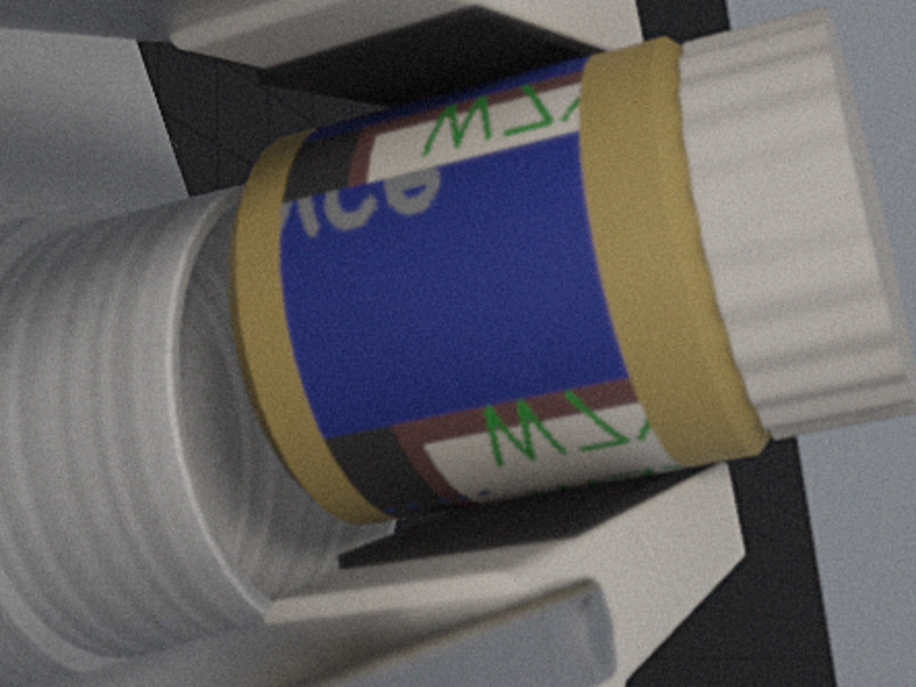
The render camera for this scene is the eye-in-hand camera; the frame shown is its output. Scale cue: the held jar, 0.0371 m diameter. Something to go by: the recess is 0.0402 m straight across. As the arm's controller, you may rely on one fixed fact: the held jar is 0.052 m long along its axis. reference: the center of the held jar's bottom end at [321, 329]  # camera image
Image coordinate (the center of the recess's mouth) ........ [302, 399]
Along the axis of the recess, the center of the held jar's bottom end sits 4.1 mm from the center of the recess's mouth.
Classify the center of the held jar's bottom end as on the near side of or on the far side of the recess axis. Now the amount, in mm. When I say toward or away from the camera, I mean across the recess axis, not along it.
near side, 1.5 mm
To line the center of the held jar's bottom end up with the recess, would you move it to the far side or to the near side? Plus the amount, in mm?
far side, 1.5 mm
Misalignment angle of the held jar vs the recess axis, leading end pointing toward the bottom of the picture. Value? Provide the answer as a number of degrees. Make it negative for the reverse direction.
1
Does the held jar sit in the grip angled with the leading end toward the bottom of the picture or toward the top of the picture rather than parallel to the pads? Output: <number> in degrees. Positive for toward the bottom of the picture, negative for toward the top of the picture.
1
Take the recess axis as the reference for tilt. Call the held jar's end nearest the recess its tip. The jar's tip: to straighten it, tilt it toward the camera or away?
Away, by 2°.
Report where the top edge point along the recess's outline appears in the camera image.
[265, 196]
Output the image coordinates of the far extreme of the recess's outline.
[390, 378]
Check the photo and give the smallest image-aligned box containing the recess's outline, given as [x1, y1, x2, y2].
[179, 197, 397, 614]
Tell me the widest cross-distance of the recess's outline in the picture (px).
424 px
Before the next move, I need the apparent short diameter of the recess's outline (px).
209 px
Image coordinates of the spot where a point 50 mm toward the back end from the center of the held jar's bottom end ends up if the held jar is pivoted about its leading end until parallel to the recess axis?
[846, 221]
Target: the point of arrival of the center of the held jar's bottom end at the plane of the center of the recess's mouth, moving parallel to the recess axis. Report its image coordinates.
[283, 337]
